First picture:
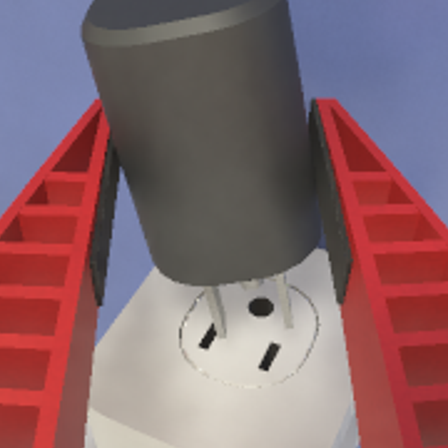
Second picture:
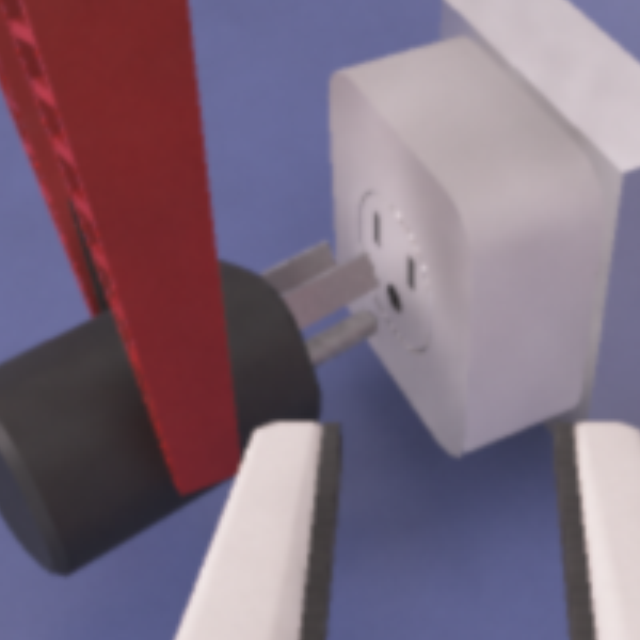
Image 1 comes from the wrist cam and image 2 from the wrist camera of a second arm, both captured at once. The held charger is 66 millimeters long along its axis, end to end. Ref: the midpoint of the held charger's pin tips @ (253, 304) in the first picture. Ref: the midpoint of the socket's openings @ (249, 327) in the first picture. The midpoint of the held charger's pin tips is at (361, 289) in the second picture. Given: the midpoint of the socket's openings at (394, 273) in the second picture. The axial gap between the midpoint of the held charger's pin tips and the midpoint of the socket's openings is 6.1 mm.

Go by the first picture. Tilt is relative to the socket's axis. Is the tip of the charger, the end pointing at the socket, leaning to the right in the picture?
Yes

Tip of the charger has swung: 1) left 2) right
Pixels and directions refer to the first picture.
2

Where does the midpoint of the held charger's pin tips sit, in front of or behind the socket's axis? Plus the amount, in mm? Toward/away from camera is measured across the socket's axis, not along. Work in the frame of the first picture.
Behind, 1 mm

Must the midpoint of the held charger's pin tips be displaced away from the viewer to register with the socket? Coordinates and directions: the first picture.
No

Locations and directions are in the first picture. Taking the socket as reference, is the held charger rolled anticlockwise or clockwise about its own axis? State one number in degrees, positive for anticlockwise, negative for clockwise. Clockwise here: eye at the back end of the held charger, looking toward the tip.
26

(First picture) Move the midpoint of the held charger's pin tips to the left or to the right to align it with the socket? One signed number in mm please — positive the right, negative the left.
-1

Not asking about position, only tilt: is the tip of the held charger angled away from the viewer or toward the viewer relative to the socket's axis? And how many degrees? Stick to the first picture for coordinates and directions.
Toward, 4 degrees

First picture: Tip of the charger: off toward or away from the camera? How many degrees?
Toward, 4°
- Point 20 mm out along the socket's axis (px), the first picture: (252, 260)
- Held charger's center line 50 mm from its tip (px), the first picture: (201, 79)
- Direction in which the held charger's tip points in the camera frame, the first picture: [0.21, 0.86, 0.47]
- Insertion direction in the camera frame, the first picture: [0.03, 0.83, 0.55]
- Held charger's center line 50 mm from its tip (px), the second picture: (97, 433)
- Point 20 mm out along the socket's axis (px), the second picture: (285, 311)
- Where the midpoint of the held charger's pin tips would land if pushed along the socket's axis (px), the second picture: (393, 278)
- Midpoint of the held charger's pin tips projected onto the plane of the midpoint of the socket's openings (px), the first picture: (253, 323)

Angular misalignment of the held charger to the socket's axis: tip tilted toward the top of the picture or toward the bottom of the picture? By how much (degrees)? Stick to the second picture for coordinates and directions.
Up, 8 degrees
